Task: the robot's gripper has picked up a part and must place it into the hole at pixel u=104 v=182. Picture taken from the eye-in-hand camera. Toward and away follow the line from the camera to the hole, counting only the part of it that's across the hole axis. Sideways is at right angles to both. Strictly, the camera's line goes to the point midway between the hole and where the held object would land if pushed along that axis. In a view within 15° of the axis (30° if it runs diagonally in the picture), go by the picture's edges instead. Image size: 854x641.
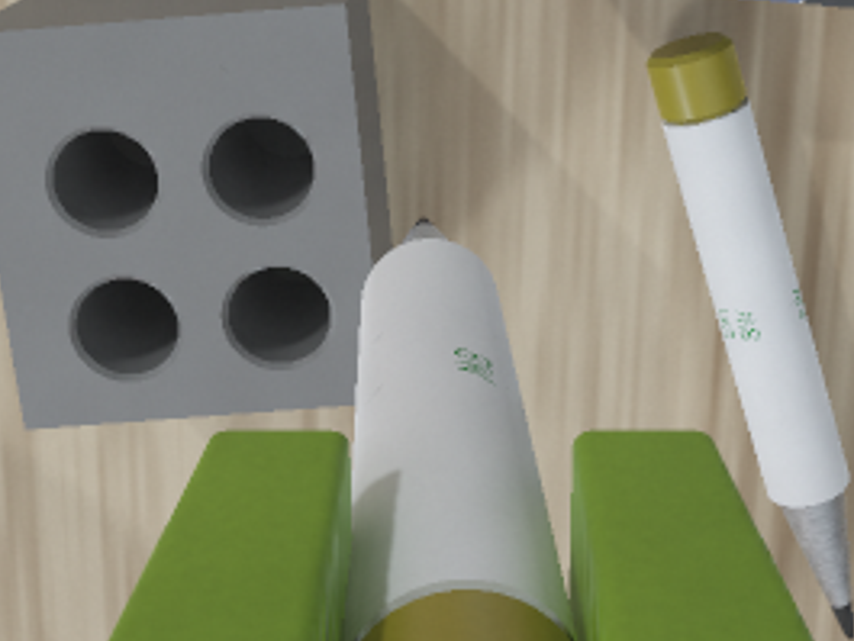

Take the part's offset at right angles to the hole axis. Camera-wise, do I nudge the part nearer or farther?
farther

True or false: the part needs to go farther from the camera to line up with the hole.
True

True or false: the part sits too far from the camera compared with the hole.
False

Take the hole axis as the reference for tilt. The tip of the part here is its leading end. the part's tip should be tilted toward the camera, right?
yes

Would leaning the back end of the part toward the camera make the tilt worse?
Yes

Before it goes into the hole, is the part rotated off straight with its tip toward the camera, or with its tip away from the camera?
It's rotated with its tip away from the camera.

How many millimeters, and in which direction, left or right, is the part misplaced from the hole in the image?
34.7 mm, right

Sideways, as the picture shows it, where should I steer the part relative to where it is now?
Further left

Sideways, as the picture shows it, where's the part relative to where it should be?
Too far right
